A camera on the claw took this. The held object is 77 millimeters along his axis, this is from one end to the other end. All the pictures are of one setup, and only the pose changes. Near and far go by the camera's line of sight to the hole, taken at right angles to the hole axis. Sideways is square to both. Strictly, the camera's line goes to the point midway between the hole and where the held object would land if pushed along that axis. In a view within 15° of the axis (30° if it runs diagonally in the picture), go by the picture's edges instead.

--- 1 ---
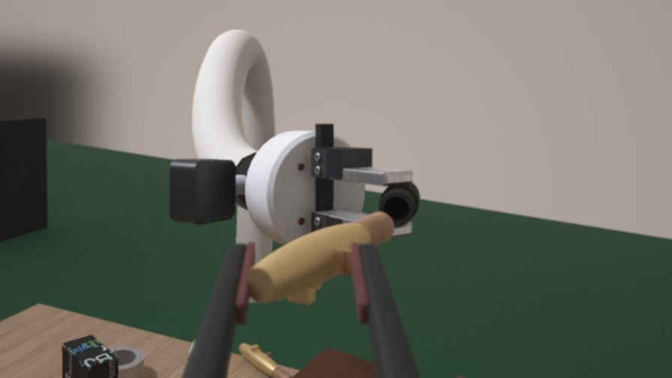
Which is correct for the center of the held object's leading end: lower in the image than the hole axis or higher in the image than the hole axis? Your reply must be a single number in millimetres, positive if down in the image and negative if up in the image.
-3.9
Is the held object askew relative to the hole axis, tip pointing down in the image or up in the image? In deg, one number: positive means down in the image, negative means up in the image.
-2
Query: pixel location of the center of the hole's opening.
(396, 209)
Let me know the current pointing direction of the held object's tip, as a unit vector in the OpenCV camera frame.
[0.48, -0.14, 0.87]

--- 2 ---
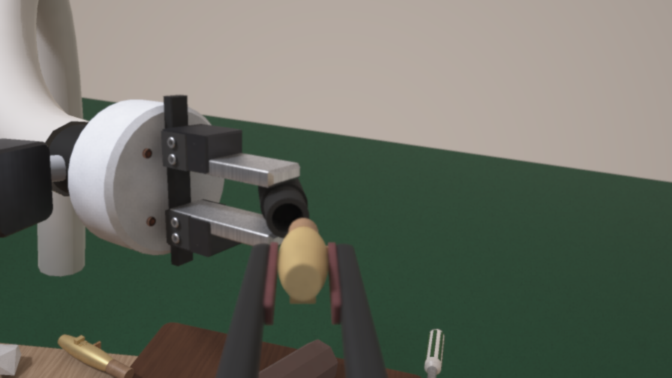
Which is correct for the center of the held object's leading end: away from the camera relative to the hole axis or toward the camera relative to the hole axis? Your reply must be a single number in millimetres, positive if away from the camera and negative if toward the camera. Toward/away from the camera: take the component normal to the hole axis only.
+2.6
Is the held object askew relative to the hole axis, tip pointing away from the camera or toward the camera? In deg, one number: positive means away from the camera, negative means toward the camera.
+12
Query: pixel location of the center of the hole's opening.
(287, 218)
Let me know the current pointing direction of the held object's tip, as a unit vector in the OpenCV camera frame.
[-0.06, -0.08, 0.99]

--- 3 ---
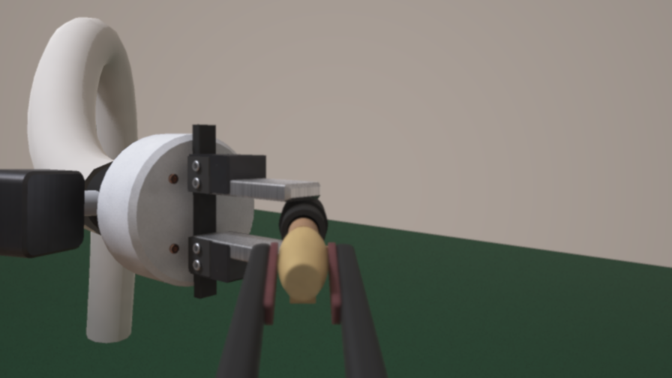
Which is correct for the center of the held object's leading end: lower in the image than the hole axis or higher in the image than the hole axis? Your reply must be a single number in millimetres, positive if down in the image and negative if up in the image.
0.0
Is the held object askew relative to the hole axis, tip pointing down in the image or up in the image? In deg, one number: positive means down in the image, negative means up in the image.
0
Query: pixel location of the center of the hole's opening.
(303, 231)
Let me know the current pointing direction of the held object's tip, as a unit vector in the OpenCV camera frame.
[-0.06, -0.08, 0.99]

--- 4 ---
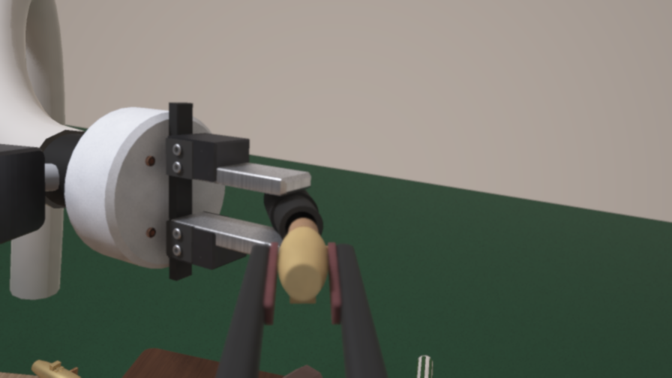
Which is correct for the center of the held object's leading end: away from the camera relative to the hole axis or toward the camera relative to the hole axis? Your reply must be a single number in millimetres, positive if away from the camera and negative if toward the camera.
+0.6
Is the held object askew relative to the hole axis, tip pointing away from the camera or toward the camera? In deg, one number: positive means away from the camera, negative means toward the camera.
+11
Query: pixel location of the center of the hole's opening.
(301, 227)
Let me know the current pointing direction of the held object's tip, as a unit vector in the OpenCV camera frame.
[-0.06, -0.08, 0.99]

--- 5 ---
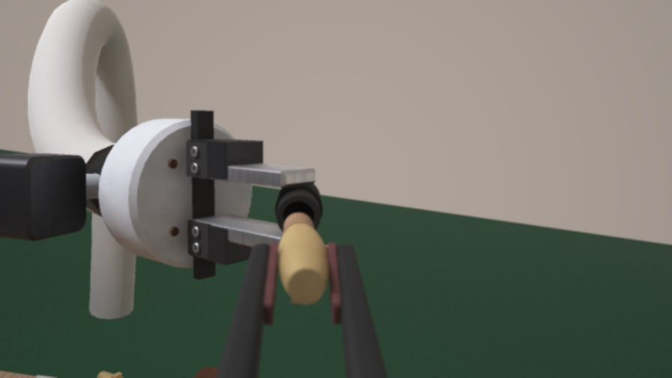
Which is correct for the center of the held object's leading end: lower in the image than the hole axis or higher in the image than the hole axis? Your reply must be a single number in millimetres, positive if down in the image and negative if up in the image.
+2.0
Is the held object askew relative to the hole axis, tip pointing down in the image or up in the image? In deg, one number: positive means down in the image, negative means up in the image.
0
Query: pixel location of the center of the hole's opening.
(298, 216)
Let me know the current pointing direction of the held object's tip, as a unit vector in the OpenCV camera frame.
[-0.09, -0.13, 0.99]

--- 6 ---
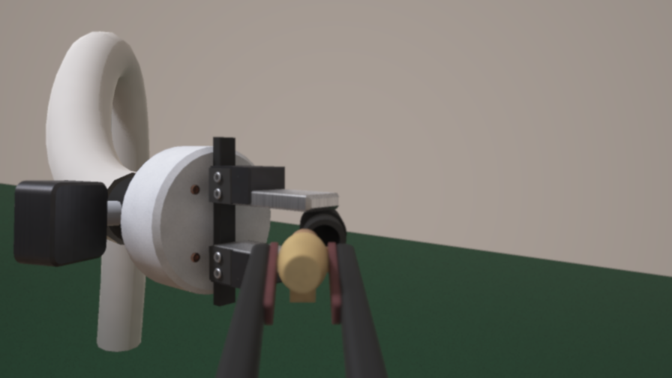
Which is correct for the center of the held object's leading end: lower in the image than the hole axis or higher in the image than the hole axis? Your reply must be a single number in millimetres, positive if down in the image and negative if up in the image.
-0.6
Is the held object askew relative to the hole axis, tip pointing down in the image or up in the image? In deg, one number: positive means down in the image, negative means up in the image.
+4
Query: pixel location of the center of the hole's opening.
(324, 240)
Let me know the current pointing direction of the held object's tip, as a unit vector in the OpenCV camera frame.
[-0.05, 0.00, 1.00]

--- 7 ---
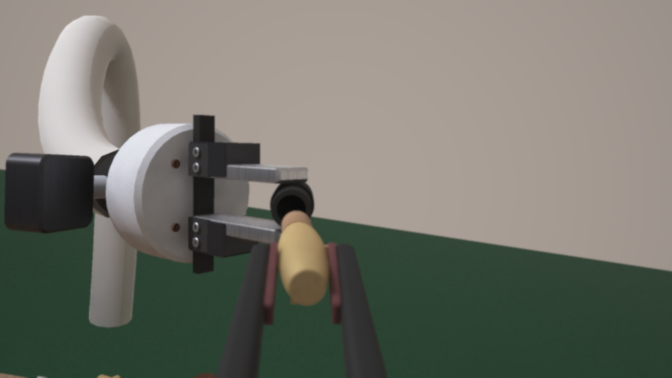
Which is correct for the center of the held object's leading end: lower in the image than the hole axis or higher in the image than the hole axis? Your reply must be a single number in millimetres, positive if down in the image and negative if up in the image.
+2.6
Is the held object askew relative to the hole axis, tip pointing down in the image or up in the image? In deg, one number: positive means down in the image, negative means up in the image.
-3
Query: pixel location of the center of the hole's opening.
(291, 209)
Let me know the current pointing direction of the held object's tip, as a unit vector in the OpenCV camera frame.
[-0.11, -0.14, 0.98]

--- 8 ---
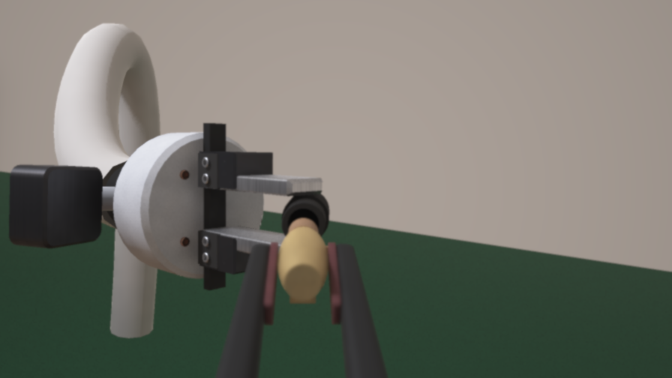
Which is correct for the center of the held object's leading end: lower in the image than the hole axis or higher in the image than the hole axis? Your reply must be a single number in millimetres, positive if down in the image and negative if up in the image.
+1.7
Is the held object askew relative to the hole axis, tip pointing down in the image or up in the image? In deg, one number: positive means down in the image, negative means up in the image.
-1
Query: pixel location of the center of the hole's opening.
(303, 224)
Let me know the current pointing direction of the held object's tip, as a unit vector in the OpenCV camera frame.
[-0.06, -0.08, 0.99]
